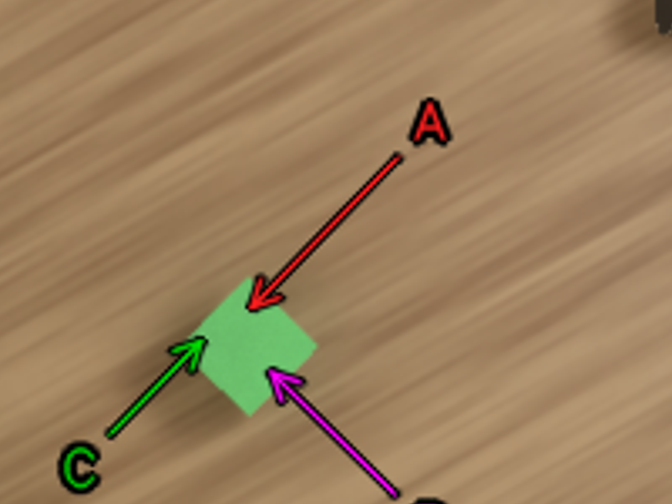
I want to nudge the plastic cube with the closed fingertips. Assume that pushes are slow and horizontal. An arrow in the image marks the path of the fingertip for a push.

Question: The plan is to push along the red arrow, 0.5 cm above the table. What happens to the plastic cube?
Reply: It slides, and turns counterclockwise by about 20° (seen from above).
